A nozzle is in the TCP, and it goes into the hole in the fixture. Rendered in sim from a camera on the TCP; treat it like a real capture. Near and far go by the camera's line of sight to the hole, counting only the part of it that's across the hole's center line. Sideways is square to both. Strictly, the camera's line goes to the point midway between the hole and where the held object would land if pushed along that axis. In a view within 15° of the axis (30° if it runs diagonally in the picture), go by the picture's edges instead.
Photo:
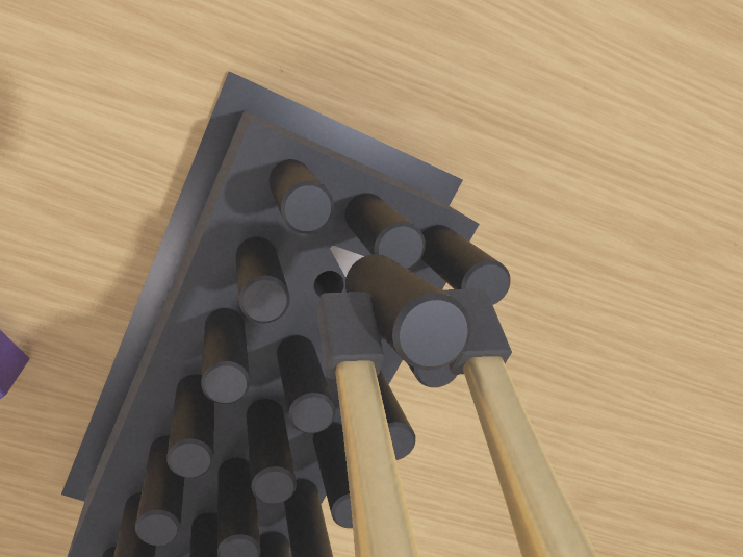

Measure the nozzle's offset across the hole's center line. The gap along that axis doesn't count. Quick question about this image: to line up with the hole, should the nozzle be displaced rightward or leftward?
It should be displaced leftward.
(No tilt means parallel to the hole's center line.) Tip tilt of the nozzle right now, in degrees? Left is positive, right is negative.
+4°
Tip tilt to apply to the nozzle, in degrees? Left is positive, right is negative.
-4°
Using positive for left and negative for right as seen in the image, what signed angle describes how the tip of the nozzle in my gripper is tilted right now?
4°
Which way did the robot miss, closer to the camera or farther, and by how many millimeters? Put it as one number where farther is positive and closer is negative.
-14.2 mm
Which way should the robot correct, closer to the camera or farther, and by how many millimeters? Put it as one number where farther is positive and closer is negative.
+14.2 mm
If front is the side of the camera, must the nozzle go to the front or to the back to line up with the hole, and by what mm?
To the back, 14.2 mm.
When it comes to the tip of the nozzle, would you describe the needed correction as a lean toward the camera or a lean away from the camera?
Toward
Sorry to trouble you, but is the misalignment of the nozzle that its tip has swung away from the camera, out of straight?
Yes
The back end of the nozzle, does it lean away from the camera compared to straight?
No
